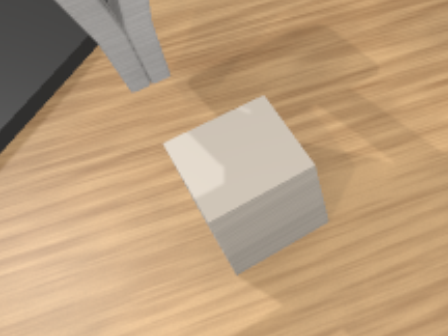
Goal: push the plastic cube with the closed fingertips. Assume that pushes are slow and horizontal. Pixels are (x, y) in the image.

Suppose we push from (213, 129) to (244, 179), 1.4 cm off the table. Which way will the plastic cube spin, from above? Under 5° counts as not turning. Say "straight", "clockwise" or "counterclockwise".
straight
